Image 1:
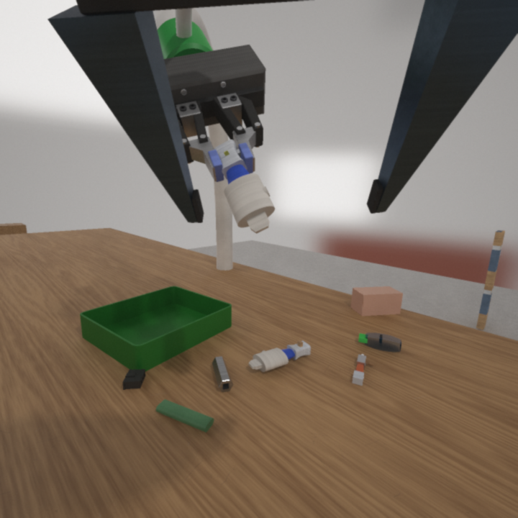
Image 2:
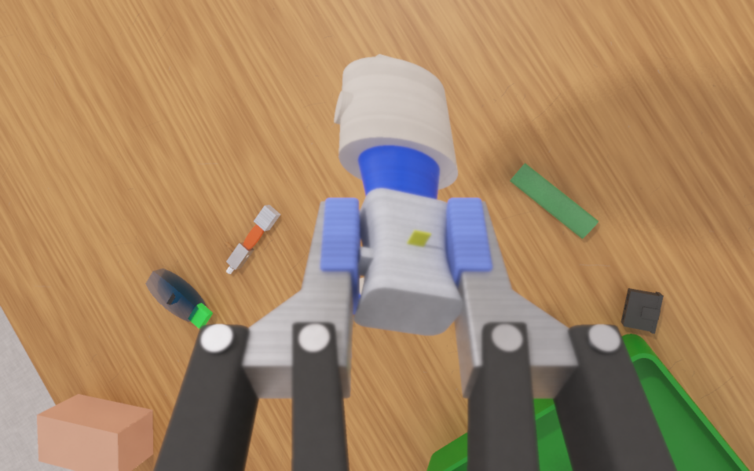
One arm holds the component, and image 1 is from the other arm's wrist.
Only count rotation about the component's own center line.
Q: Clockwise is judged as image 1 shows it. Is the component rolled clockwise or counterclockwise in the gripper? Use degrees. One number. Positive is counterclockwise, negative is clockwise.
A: 18
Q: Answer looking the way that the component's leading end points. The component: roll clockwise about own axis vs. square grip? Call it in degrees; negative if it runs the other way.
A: 18
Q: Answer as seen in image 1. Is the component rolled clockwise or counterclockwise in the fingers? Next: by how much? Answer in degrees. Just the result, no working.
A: 18° counterclockwise
